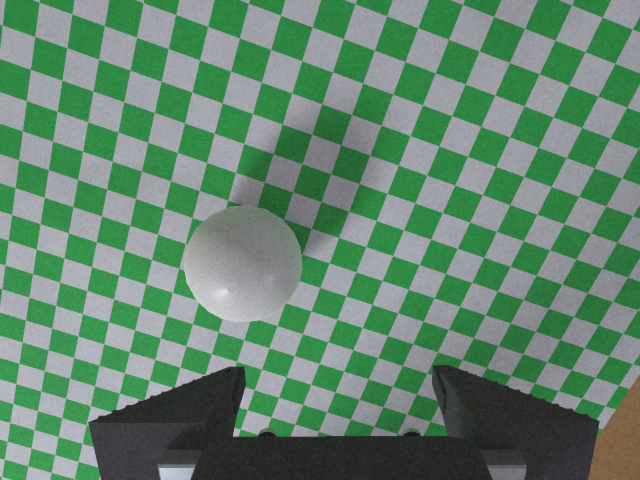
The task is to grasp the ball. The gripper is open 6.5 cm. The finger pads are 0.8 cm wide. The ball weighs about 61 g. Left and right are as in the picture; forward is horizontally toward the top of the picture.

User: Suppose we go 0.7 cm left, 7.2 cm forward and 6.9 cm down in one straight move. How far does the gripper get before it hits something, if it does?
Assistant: All the way
